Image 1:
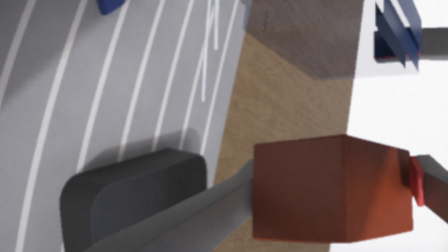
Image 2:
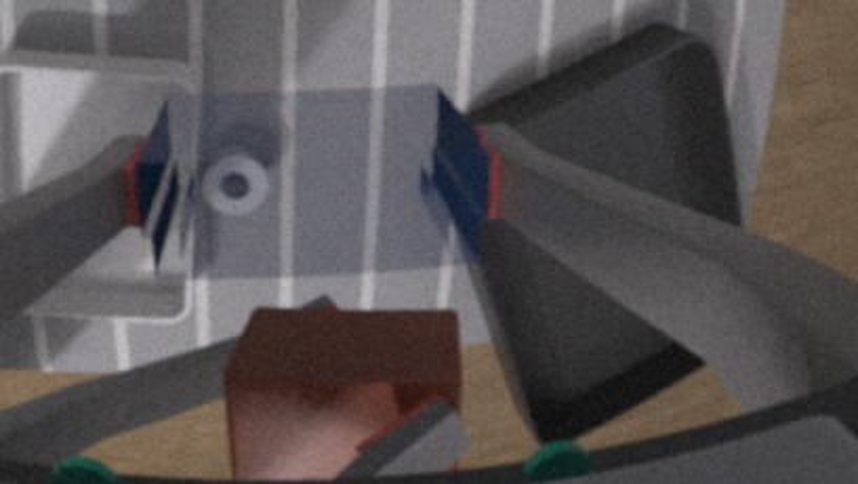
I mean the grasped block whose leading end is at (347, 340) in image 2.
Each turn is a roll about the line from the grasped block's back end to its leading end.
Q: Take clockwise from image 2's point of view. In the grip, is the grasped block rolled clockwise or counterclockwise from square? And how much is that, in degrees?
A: clockwise, 30°
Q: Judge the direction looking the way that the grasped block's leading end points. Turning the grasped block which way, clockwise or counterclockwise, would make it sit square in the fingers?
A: clockwise
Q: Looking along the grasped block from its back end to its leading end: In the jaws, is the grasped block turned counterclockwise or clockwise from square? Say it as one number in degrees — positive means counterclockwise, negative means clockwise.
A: 30
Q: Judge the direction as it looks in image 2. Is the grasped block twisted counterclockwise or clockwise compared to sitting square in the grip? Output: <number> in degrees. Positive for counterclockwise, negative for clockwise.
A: -30
